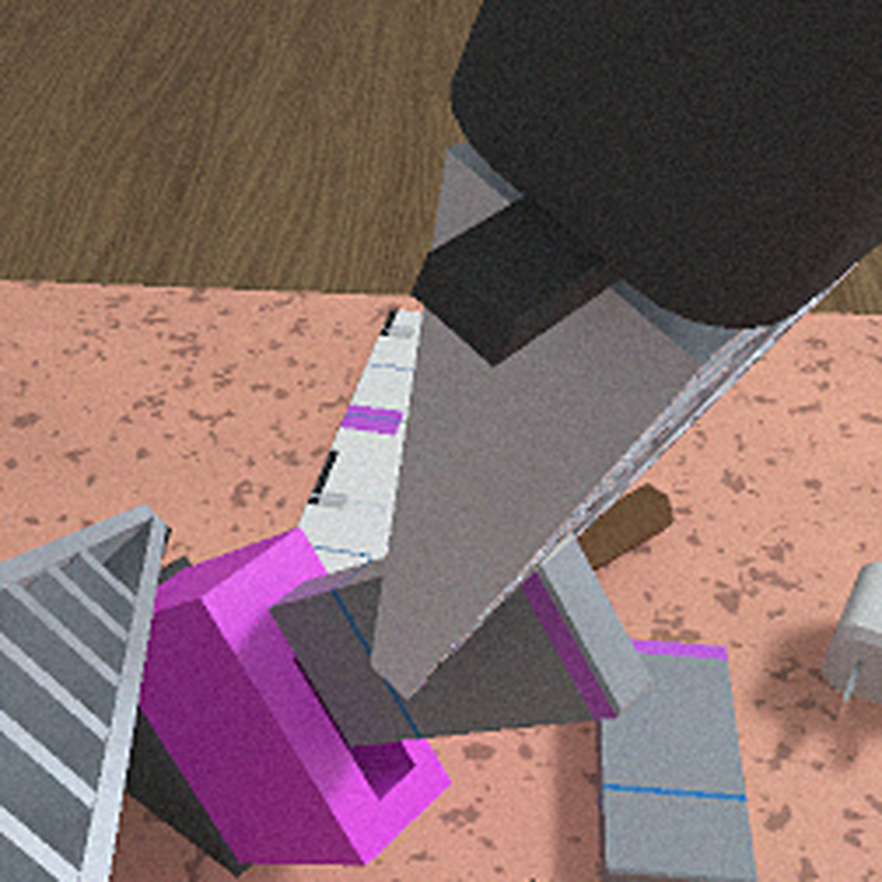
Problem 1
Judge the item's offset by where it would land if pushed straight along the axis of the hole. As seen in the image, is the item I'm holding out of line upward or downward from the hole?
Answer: upward
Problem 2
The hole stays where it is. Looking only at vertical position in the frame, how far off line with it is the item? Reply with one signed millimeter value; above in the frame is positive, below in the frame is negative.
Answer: +11 mm
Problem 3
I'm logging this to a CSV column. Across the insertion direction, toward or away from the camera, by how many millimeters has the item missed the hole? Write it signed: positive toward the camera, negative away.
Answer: 5
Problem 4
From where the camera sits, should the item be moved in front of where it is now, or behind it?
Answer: behind
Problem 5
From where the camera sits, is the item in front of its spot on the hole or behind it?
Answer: in front
